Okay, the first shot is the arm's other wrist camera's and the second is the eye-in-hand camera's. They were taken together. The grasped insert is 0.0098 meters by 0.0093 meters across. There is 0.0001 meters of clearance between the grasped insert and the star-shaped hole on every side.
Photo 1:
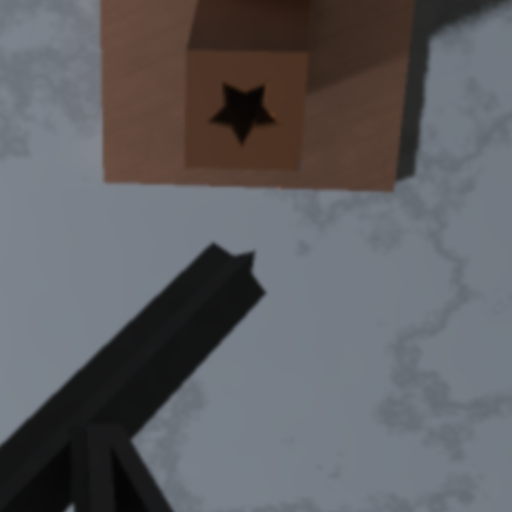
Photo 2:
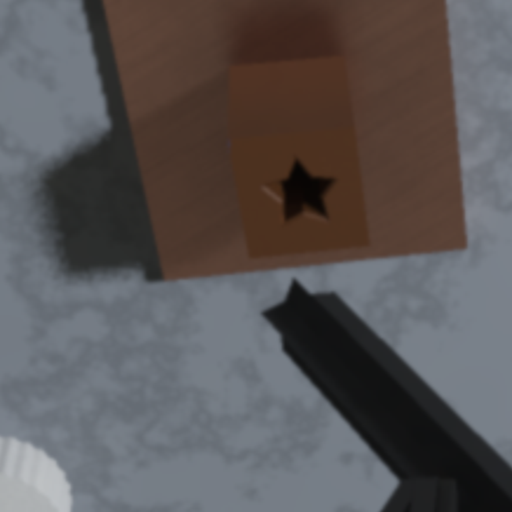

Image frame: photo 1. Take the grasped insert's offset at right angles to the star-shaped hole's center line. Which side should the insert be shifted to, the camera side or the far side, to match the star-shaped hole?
The camera side, 4 mm.
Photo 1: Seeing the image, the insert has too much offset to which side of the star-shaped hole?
The right
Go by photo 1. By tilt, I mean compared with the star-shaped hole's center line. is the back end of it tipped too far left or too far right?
left
